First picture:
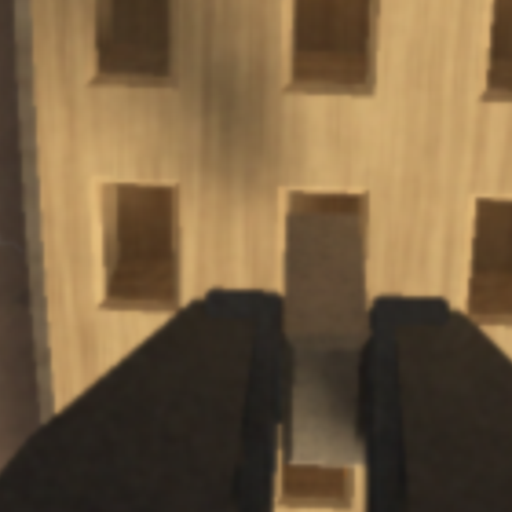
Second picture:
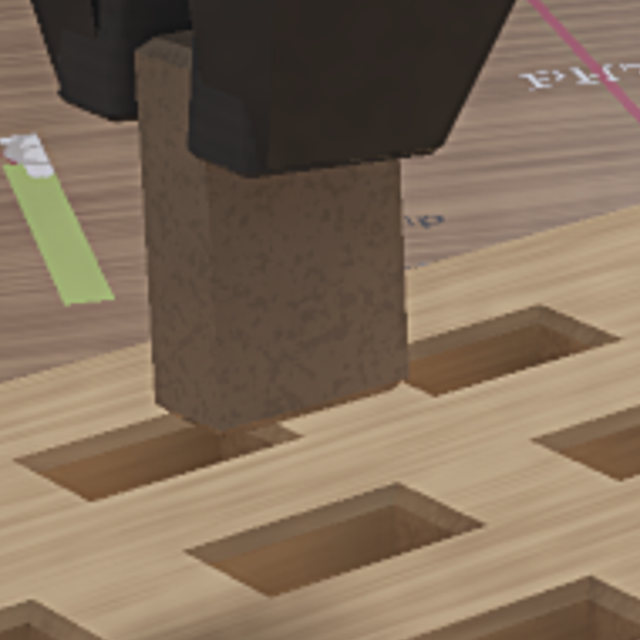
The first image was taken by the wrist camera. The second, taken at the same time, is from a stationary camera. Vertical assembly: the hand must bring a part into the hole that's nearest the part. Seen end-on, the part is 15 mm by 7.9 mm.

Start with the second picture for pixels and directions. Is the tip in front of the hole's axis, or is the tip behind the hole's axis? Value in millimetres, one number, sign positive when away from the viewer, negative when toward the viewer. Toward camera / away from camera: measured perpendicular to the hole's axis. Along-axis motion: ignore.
-2.1

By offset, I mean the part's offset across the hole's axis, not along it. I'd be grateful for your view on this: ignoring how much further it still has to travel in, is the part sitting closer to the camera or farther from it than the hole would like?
closer

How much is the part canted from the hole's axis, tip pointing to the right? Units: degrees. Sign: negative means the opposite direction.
1

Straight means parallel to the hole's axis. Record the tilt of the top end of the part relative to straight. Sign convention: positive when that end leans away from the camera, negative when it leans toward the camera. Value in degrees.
2°
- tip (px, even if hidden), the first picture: [319, 270]
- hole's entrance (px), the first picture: [321, 255]
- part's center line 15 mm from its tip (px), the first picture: [322, 343]
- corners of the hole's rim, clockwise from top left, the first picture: [286, 194], [360, 197], [354, 314], [284, 311]
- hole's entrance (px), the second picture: [336, 538]
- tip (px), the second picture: [283, 404]
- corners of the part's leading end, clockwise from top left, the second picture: [176, 417], [339, 371], [389, 391], [225, 438]
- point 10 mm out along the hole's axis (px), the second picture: [331, 401]
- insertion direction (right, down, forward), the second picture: [-0.02, 0.97, 0.25]
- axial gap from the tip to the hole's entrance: 10.9 mm
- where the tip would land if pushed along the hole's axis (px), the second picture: [289, 553]
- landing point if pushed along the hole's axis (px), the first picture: [322, 226]

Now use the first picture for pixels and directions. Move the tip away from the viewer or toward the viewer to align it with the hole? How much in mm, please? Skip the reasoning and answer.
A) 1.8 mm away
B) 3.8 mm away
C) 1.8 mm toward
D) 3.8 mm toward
B

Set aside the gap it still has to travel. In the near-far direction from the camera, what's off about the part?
It's too near the camera.
